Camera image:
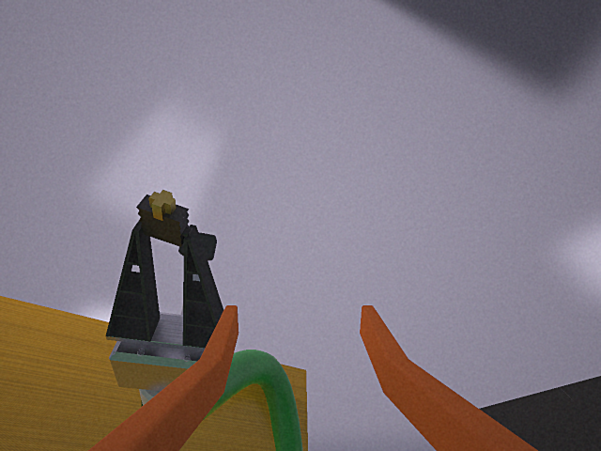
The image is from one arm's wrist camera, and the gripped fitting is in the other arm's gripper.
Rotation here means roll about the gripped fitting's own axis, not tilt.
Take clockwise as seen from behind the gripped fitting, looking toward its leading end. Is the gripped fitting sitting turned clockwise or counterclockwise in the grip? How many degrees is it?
10° counterclockwise

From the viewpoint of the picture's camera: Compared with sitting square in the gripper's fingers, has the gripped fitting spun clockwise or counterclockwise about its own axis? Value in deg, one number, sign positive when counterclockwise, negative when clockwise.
-10
